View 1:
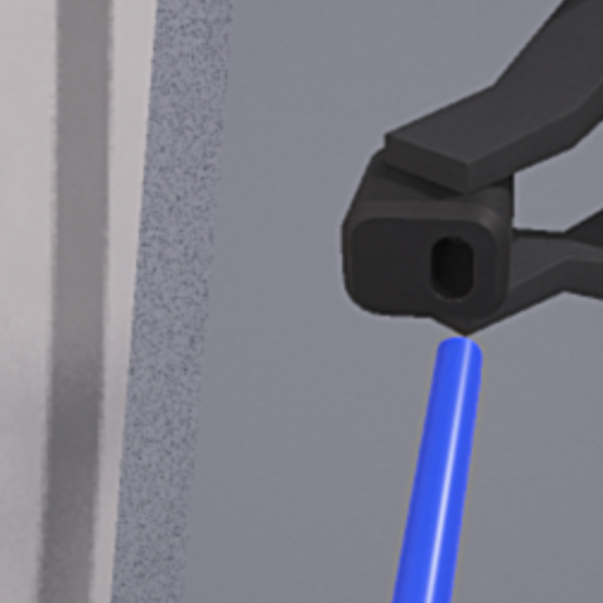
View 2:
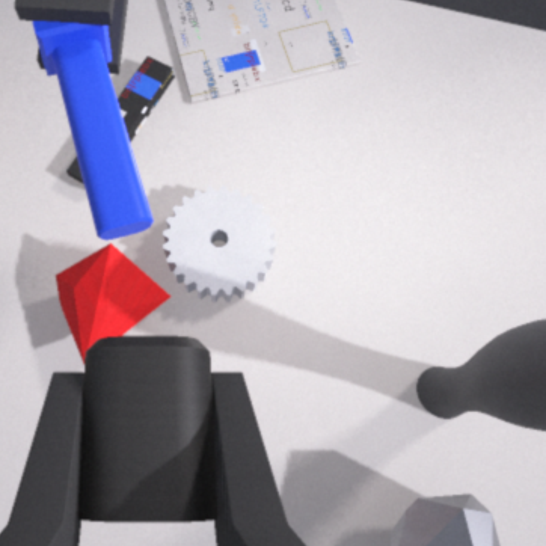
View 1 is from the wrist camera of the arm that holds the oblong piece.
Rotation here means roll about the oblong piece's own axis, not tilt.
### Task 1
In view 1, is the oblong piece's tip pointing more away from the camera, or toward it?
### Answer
Away
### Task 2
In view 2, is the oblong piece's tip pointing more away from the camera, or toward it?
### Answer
Toward
